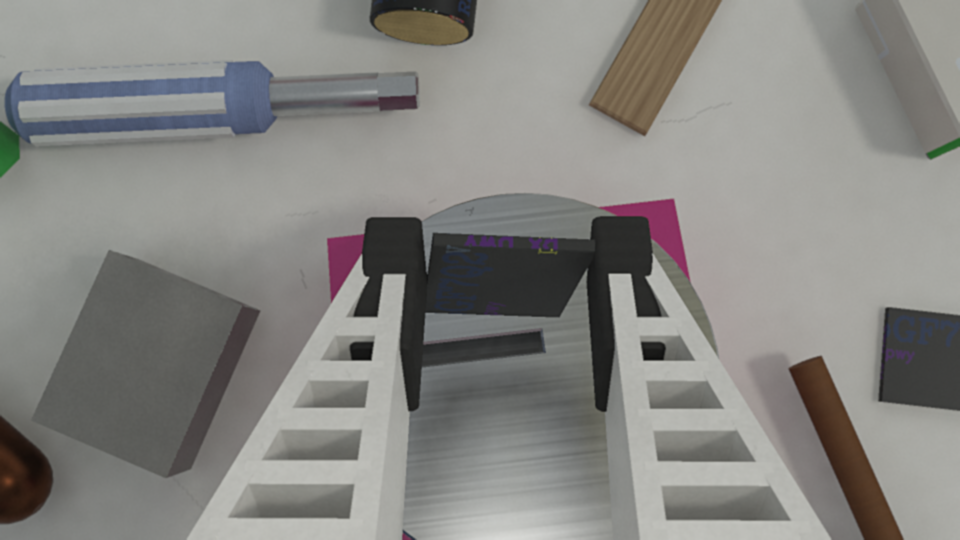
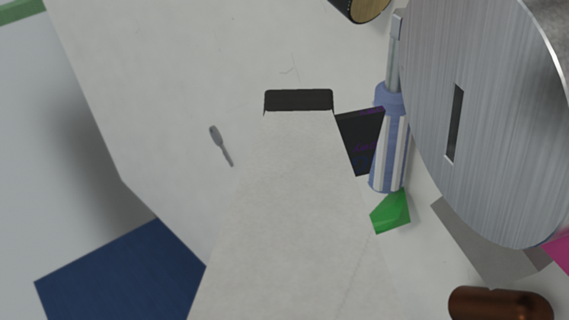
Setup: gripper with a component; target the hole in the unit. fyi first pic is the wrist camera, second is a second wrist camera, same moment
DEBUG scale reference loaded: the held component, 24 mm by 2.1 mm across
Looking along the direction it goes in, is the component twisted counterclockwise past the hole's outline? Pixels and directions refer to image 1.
No.

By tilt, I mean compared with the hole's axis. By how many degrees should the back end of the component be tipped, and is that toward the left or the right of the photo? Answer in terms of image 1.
7°, toward the left.

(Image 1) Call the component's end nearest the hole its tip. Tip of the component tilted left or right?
Left

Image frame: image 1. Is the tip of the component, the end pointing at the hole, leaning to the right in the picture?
No

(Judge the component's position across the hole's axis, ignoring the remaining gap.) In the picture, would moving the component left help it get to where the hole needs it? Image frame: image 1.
Yes
